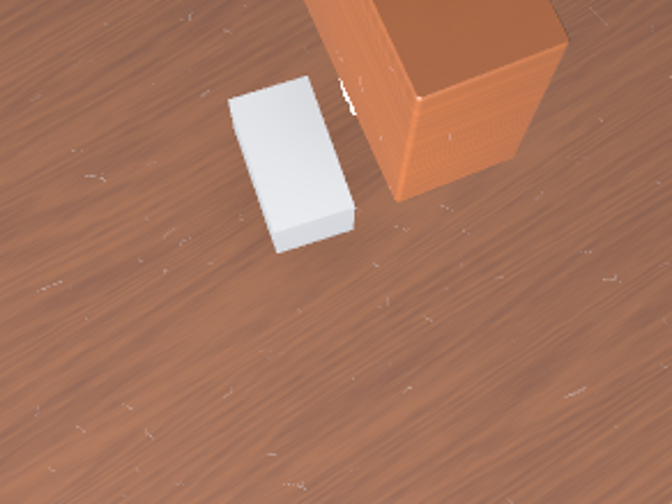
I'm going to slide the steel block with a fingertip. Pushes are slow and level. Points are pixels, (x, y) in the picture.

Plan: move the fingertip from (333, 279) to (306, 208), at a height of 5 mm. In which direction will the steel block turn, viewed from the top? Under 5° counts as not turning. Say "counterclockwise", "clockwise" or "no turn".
no turn
